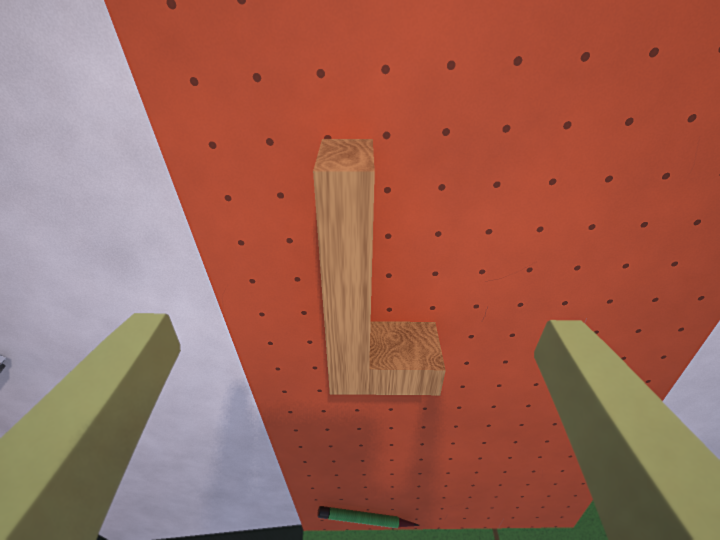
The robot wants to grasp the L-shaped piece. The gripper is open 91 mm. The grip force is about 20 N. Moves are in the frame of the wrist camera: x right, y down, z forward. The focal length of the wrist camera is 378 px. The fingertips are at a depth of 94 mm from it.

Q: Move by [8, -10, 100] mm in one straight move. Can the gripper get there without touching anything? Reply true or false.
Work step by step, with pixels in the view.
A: Path of the gripper's tip: [357, 333] to [373, 281]
Height above the table: 93 mm to 7 mm
Nothing is in the way.
Answer: true

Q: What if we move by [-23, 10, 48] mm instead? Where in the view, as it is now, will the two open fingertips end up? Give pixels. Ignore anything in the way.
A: [176, 336] and [419, 340]

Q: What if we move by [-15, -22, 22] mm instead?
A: [160, 248] and [457, 253]

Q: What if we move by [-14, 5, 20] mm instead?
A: [160, 335] and [463, 340]

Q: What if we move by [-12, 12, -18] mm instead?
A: [73, 403] and [523, 410]
